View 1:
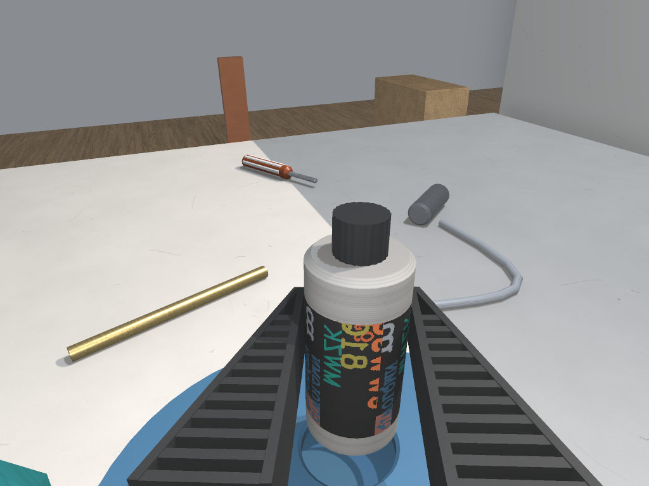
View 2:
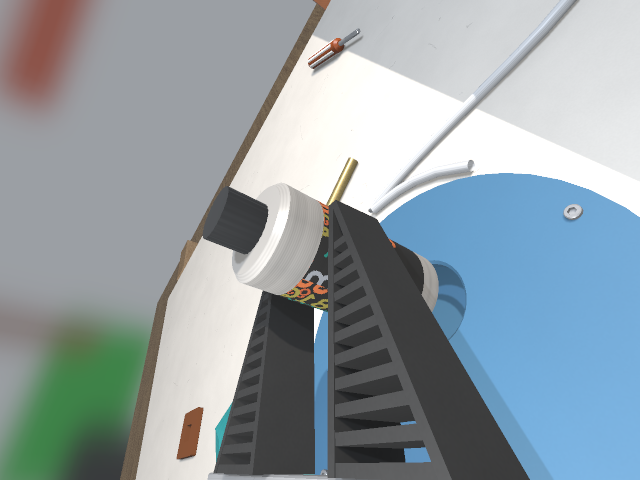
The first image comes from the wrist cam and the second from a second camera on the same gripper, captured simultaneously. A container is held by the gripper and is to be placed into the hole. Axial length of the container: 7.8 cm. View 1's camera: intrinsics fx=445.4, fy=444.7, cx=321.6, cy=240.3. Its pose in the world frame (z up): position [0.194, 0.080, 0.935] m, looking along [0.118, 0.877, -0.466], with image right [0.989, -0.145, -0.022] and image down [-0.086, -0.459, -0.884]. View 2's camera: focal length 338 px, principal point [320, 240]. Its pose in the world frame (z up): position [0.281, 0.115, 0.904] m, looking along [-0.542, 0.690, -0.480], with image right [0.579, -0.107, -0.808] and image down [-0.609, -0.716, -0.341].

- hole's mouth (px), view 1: [348, 442]
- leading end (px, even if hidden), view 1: [351, 419]
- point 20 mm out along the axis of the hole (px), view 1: [348, 403]
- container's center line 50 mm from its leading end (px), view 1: [357, 299]
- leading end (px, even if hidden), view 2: [406, 294]
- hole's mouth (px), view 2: [425, 303]
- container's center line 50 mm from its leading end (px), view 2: [300, 248]
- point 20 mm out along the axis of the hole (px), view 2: [390, 290]
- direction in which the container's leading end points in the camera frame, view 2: [0.79, 0.37, 0.49]
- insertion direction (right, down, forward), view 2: [0.81, 0.34, 0.48]
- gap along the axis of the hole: 12.1 mm
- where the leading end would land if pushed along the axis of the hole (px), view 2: [427, 302]
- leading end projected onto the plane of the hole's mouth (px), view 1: [351, 442]

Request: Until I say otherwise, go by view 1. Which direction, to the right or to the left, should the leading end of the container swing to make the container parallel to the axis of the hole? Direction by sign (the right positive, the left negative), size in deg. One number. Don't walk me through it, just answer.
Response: 1

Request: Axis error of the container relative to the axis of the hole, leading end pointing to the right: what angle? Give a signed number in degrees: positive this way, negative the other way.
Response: -1

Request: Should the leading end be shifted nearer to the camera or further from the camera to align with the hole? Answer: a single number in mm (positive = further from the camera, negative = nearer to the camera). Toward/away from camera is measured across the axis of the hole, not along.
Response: 0.1

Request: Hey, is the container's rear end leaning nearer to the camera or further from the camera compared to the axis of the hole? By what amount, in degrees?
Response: further, 1°

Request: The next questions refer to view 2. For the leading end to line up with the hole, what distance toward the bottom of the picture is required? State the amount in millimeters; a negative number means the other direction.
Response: 0.5

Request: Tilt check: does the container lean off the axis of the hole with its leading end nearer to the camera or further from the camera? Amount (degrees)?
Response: further, 1°

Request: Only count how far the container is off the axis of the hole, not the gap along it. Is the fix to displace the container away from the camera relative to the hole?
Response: Yes

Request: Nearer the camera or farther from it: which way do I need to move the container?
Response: Farther from it.

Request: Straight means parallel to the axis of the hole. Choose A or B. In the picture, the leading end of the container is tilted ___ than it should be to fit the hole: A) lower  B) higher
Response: A
